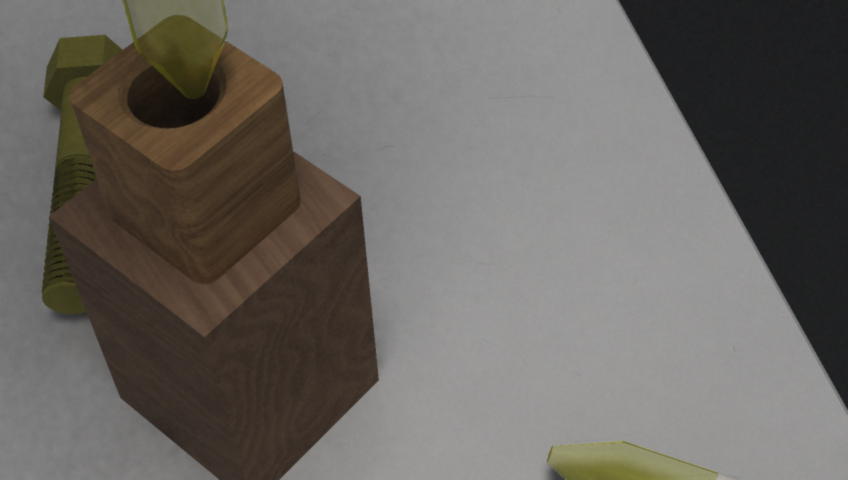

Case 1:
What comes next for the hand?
Move the gripped sample tube 5.4 mm left and 2.7 mm farther from the camera. Then slide it straight in.
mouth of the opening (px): [172, 88]
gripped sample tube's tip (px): [194, 90]
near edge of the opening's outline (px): [180, 121]
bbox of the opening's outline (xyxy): [125, 54, 218, 123]
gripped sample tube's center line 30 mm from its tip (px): [175, 6]
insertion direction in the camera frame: [0.03, 0.60, 0.80]
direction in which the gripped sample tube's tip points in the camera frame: [0.03, 0.60, 0.80]
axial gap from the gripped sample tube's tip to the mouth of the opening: 0.2 mm
